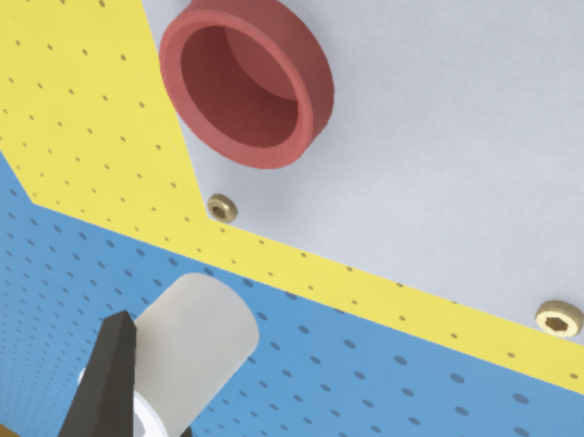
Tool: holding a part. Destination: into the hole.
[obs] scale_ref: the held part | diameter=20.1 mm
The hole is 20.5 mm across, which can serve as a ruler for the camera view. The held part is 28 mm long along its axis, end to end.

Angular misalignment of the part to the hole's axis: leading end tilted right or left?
right
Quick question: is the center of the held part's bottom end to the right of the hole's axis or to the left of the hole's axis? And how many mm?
right, 20.9 mm
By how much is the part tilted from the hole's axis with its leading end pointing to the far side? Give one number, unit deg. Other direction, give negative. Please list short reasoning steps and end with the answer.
If it were straight, the part would be seen about 66° from end-on
It's seen about 55° from end-on
Its tail end leans 66 - 55 = 11° to the near side, so its leading end points to the far side
So: +11
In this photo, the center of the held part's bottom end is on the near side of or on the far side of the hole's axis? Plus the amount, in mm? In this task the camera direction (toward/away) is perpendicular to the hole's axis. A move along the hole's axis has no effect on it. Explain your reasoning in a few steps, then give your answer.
Leading end at (214, 316), hole at (230, 98)
Gap along the axis ≈ 12.1 mm
Pushed straight in, it lands at (248, 272)
Its miss has a component of 118.6 px to the far side
Scale that way ≈ 3.22 px/mm
Offset = 118.6 / 3.22 = 36.8 mm
So: far side, 36.8 mm
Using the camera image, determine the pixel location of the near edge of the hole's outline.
(257, 54)
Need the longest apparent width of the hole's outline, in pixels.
143 px
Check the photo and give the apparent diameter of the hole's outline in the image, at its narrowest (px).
91 px
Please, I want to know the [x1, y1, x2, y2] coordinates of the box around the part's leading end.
[172, 273, 258, 356]
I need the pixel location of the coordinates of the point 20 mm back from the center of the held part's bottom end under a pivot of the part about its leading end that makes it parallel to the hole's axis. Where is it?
(152, 395)
